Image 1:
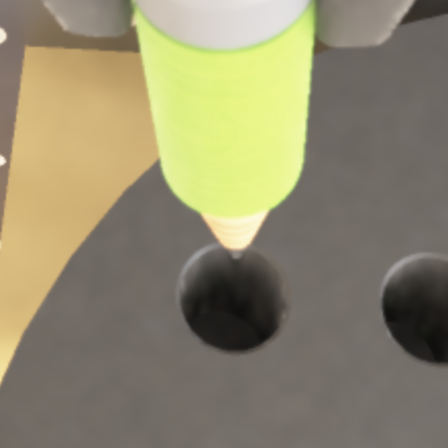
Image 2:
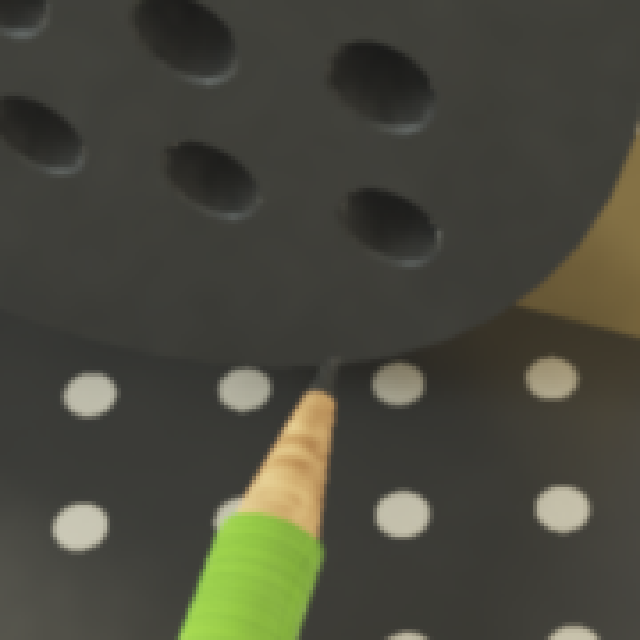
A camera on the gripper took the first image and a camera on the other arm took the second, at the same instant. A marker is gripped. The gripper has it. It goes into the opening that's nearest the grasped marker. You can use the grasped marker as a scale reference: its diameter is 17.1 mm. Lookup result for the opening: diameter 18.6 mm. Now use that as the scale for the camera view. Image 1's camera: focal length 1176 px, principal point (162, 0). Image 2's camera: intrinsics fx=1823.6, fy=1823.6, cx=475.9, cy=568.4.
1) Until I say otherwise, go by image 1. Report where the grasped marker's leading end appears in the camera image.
(236, 252)

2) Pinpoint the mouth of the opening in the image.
(233, 296)

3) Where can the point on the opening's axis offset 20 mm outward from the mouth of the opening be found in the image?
(242, 259)

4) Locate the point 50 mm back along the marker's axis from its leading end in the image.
(229, 108)

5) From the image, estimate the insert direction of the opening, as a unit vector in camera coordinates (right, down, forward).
[-0.02, 0.51, 0.86]

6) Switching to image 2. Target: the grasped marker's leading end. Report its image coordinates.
(334, 357)

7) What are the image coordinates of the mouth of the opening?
(388, 228)

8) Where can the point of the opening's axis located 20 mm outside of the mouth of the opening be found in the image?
(350, 311)

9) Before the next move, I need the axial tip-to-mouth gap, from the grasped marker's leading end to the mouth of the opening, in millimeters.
32.5 mm

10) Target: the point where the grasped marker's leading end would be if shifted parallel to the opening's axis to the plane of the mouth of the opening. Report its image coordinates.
(397, 218)

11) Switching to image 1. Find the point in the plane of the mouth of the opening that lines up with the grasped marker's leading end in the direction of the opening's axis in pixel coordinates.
(221, 314)

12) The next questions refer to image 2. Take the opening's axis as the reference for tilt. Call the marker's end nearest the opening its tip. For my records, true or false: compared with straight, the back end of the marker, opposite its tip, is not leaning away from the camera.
True

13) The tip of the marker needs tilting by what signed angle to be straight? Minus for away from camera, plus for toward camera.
+2°

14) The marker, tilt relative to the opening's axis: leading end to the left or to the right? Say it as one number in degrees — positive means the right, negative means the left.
-5

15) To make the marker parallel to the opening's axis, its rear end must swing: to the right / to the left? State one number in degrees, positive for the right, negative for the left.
-5

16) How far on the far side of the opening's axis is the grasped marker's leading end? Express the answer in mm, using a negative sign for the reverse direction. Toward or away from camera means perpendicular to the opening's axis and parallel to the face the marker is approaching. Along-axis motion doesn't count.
-3.7
